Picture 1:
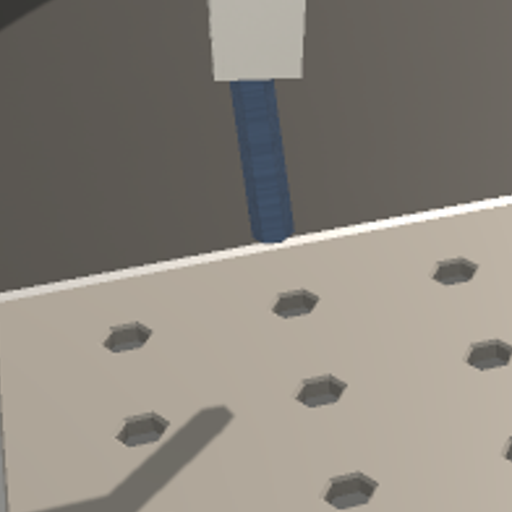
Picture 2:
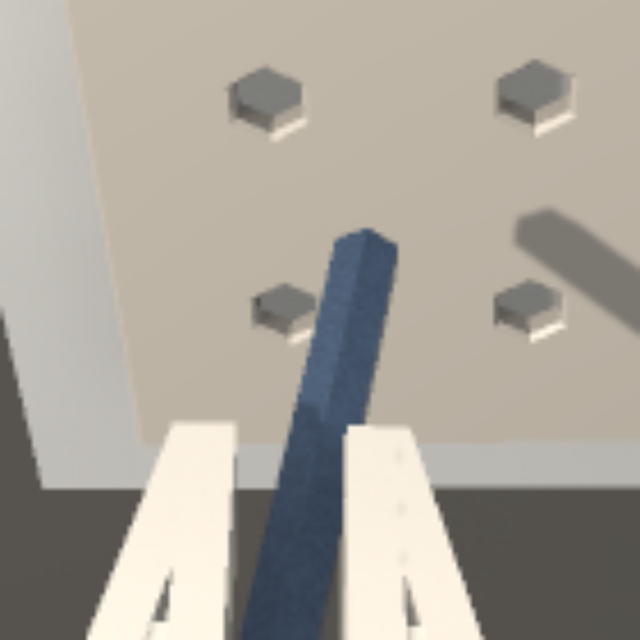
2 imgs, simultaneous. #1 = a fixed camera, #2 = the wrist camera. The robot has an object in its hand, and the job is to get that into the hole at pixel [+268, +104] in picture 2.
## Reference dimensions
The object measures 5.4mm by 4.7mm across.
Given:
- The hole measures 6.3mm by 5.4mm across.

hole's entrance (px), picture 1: [293, 303]
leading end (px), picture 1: [273, 236]
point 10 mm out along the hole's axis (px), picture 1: [285, 242]
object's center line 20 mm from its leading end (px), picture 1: [253, 96]
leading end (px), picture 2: [366, 252]
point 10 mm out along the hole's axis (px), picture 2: [259, 181]
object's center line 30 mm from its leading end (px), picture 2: [301, 546]
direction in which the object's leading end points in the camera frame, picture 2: [0.17, -0.72, 0.67]
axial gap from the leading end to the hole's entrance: 16.3 mm
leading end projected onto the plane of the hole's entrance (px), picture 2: [373, 123]
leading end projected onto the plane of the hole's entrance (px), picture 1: [287, 339]
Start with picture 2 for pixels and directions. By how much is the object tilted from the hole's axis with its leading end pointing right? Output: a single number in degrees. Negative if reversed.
6
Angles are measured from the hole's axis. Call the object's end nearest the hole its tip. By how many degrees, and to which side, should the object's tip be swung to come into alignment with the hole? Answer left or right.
6 degrees, left
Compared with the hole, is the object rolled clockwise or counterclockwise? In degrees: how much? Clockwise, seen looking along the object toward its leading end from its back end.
clockwise, 5°
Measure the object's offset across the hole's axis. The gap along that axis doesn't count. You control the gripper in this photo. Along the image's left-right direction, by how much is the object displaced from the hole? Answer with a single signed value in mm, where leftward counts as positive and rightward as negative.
-8.6 mm
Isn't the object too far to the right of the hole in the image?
Yes
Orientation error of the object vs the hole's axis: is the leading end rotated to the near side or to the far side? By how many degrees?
near side, 1°
